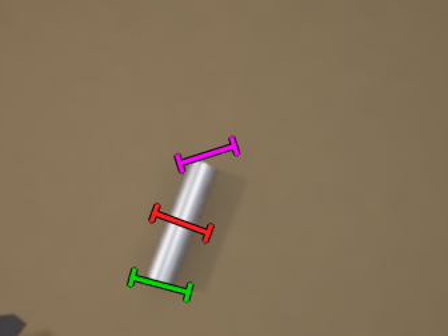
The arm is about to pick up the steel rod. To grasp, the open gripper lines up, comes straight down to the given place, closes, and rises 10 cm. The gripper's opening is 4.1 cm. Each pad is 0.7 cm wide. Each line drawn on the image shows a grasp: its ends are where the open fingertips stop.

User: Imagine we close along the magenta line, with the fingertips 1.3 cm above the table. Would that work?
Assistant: No.
